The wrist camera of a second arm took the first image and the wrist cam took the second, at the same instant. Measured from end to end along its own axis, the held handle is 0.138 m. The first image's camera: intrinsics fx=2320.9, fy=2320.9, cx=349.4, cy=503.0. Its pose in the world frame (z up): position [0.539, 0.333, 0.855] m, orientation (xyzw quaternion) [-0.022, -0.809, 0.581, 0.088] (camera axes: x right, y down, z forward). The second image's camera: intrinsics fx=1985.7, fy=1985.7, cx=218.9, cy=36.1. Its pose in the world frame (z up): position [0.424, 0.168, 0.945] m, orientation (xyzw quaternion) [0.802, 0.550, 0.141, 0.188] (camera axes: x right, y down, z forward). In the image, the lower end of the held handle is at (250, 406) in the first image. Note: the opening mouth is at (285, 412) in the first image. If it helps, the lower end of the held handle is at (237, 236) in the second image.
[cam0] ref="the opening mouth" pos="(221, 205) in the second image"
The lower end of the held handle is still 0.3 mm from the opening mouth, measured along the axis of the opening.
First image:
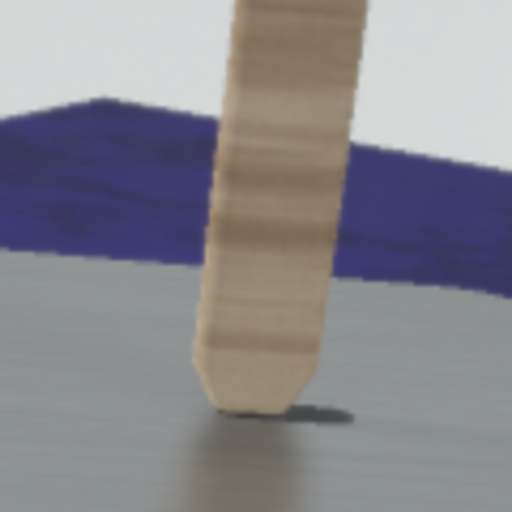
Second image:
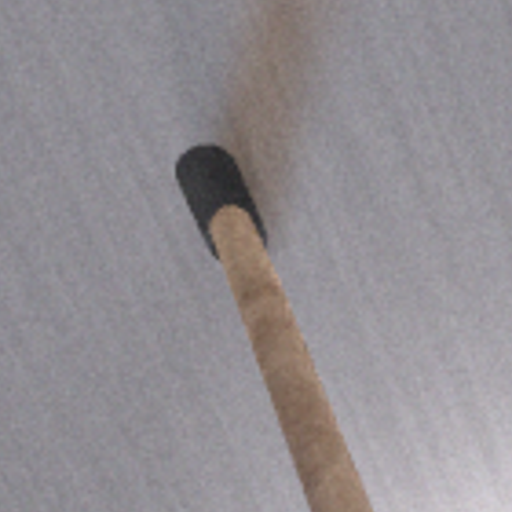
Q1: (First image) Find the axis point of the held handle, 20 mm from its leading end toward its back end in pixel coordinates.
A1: (277, 192)

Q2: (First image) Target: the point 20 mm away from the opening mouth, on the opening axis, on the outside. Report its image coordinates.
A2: (311, 188)

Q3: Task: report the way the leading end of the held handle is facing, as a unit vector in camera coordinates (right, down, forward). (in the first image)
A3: [-0.13, 0.88, 0.46]

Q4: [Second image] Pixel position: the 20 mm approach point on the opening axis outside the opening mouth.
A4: (226, 342)

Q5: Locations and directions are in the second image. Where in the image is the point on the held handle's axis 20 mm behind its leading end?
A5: (285, 361)

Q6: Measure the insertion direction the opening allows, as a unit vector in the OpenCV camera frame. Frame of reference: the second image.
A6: [-0.02, -0.46, 0.89]

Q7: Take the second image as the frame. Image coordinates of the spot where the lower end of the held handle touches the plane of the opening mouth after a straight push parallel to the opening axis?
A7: (237, 234)

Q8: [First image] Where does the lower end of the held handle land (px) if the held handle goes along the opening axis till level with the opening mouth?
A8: (249, 410)

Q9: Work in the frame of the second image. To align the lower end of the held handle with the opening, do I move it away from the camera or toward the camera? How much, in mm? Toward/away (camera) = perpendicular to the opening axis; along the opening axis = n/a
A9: 3.0 mm toward

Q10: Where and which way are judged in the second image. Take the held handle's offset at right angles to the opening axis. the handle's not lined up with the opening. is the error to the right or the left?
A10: to the right

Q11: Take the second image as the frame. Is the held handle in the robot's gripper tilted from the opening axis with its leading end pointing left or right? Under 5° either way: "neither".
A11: Left

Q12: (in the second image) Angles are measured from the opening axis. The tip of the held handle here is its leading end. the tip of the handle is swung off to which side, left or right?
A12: left

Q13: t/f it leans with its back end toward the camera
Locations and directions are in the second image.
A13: true

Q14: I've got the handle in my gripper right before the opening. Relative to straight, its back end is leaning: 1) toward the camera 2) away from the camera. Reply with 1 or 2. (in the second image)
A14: 1

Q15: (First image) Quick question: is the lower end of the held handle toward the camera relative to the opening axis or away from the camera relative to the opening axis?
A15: Toward

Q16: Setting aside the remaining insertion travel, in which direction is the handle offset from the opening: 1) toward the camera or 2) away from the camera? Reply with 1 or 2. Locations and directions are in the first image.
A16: 1
